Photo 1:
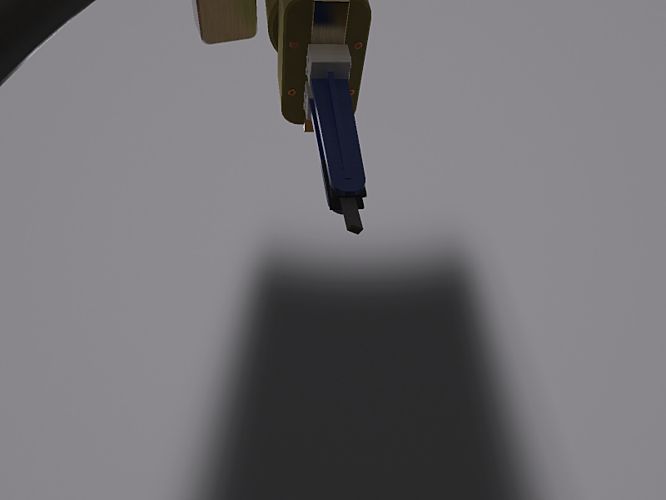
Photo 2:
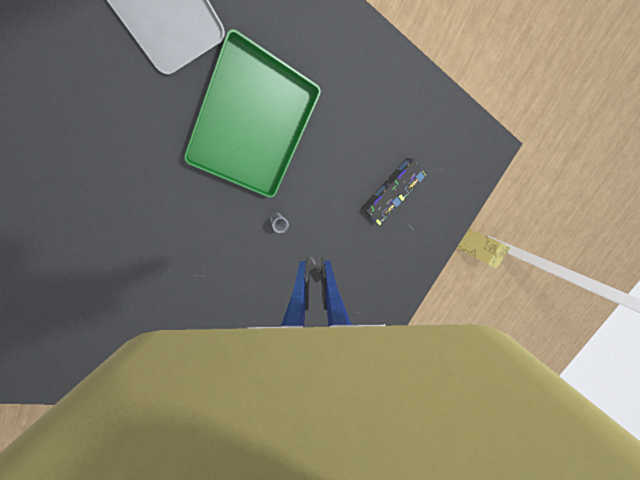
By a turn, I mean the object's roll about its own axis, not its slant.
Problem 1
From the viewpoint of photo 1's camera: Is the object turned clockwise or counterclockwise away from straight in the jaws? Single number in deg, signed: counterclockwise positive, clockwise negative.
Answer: -31.1
